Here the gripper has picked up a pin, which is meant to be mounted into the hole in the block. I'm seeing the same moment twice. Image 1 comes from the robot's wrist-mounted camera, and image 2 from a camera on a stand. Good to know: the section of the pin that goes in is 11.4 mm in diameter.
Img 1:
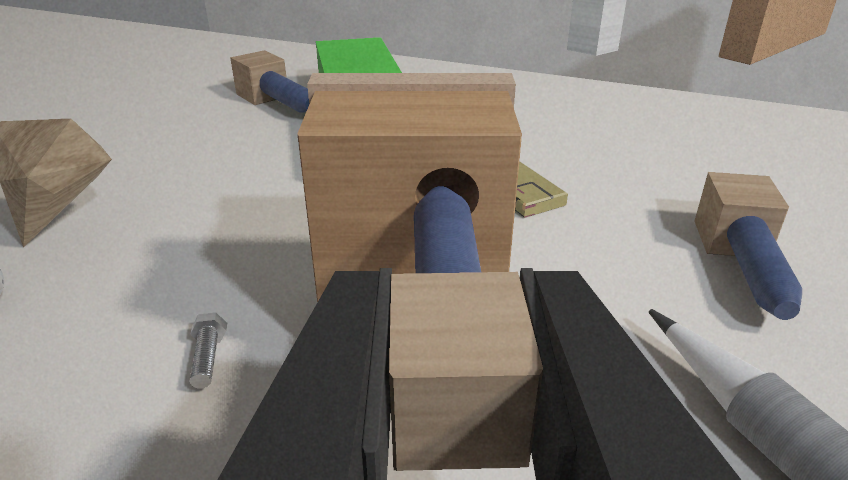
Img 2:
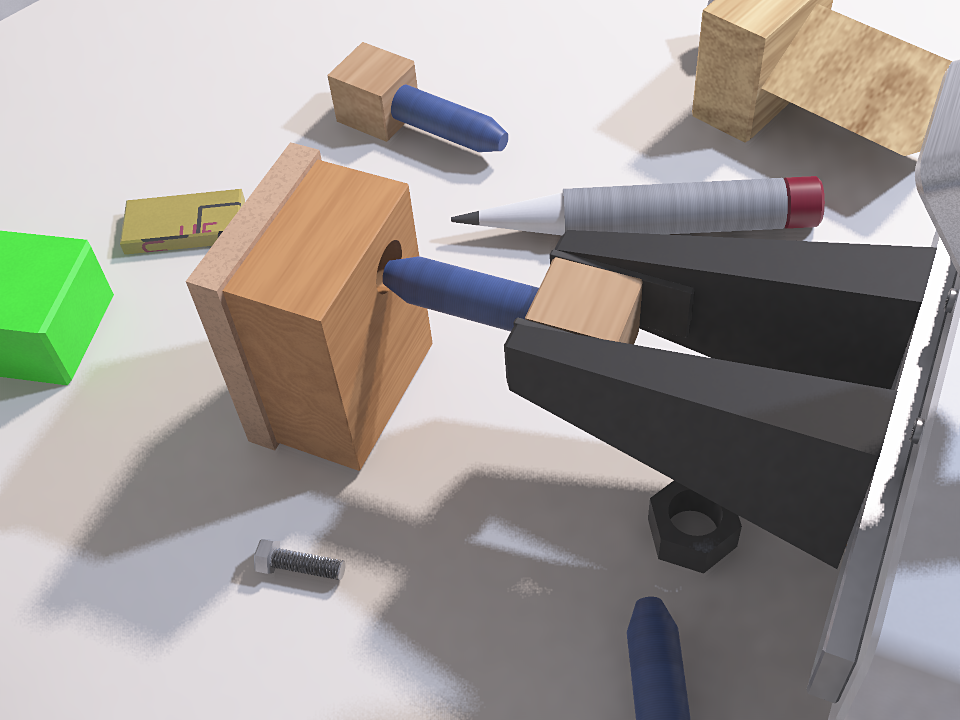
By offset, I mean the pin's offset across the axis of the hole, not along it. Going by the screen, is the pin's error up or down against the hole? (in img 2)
The error is down on the screen.
